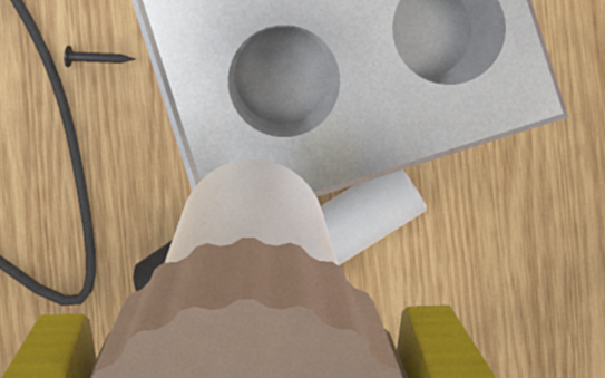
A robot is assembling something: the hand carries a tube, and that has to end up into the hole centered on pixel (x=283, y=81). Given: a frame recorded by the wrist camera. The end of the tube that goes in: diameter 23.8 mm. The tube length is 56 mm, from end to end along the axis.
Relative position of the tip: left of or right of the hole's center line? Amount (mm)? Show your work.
Tip at (252, 228), hole at (283, 81)
Gap along the axis ≈ 35.9 mm
Pushed straight in, it lands at (258, 181)
Its miss has a component of 25.7 px left
Scale that way ≈ 4.51 px/mm
Offset = 25.7 / 4.51 = 5.7 mm
Final answer: 5.7 mm left
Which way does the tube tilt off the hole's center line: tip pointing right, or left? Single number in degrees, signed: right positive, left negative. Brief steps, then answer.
Tip at (252, 228)
30 mm back along its center line: (250, 317)
If it were straight, that would be at (243, 301)
The difference has a component of 6.7 px right
At about 8.34 px/mm, that's 6.7 / 8.34 = 0.8 mm
Its tail end leans asin(0.8 / 30) = 2° that way, so its tip points left
Final answer: -2
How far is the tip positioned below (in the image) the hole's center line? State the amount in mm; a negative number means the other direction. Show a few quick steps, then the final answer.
Tip at (252, 228), hole at (283, 81)
Gap along the axis ≈ 35.9 mm
Pushed straight in, it lands at (258, 181)
Its miss has a component of 100.0 px down in the image
Scale that way ≈ 4.52 px/mm
Offset = 100.0 / 4.52 = 22.1 mm
Final answer: 22.1
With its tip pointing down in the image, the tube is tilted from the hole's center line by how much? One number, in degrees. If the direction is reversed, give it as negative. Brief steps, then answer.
Tip at (252, 228)
30 mm back along its center line: (250, 317)
If it were straight, that would be at (243, 301)
The difference has a component of 16.2 px down in the image
At about 8.35 px/mm, that's 16.2 / 8.35 = 1.9 mm
Its tail end leans asin(1.9 / 30) = 4° that way, so its tip points up in the image
Final answer: -4
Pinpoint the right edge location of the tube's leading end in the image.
(316, 228)
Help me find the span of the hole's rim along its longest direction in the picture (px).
112
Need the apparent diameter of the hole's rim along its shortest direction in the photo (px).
111
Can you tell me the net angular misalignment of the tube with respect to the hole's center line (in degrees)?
4
